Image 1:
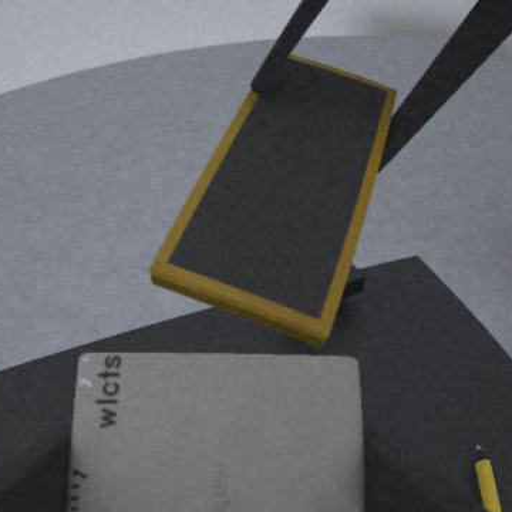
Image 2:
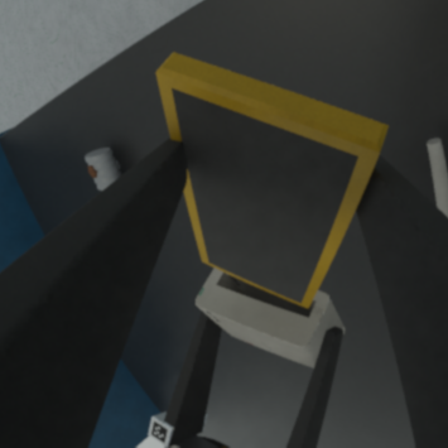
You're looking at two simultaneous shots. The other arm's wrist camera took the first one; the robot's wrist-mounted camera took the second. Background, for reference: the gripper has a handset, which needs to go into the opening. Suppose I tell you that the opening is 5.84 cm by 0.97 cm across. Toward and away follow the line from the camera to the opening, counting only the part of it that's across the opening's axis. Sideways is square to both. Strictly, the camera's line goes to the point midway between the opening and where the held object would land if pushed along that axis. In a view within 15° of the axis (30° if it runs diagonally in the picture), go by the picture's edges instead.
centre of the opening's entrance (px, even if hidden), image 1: (220, 378)
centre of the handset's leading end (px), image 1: (235, 310)
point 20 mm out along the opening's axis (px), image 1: (220, 314)
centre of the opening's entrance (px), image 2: (263, 293)
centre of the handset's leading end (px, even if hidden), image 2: (257, 279)
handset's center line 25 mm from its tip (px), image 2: (258, 261)
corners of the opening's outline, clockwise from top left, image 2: (224, 270), (316, 301), (308, 317), (216, 284)
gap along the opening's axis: 21.3 mm
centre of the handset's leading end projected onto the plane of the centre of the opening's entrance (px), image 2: (270, 296)
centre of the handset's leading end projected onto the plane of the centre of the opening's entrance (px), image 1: (235, 378)
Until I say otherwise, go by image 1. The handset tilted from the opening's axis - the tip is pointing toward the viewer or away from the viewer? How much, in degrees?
2° toward
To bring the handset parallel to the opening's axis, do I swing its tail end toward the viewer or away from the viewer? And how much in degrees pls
2° toward
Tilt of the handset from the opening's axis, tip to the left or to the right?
left
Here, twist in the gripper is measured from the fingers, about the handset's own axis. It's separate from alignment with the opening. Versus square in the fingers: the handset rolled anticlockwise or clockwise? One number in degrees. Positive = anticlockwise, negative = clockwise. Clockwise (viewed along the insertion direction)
-22
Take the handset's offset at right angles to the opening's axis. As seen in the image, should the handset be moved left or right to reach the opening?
Left
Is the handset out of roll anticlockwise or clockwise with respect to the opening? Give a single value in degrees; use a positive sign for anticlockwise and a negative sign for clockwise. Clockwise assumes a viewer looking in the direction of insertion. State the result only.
1
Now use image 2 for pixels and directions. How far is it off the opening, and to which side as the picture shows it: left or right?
1.9 mm to the right
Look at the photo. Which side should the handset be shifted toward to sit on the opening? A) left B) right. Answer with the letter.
A
